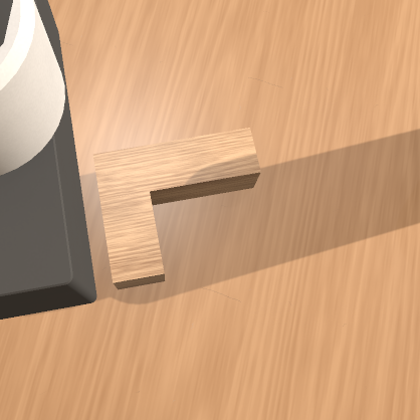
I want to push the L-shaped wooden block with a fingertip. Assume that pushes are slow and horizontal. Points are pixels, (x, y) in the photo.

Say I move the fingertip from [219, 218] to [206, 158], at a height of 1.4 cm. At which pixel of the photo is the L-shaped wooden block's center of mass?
[162, 194]

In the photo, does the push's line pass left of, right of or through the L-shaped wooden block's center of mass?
Right of it

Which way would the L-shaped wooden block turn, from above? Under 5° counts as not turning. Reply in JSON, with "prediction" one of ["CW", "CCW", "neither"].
{"prediction": "CCW"}
